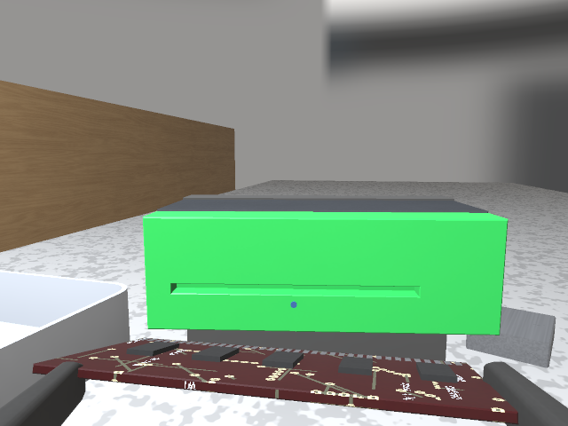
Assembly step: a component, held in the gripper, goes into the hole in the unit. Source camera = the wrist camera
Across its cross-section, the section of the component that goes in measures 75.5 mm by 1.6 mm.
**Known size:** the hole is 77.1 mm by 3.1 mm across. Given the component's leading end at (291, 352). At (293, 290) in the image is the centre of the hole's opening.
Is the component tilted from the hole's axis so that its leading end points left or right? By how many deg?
right, 11 deg
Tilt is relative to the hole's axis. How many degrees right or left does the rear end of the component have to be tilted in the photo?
11° right.
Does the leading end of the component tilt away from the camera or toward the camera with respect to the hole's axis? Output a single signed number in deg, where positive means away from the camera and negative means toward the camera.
16
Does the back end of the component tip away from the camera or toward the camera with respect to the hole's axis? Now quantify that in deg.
toward, 16 deg
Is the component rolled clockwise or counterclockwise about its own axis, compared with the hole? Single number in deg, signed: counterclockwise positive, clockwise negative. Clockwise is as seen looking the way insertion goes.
0
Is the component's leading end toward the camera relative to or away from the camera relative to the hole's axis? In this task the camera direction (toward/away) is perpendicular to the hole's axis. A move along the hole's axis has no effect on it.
away
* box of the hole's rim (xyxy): [171, 283, 419, 296]
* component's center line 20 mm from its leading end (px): (269, 369)
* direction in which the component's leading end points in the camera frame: [0.22, 0.16, 0.96]
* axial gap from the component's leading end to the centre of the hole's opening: 34.3 mm
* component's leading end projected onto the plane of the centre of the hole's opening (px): (294, 301)
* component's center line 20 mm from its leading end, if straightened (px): (288, 402)
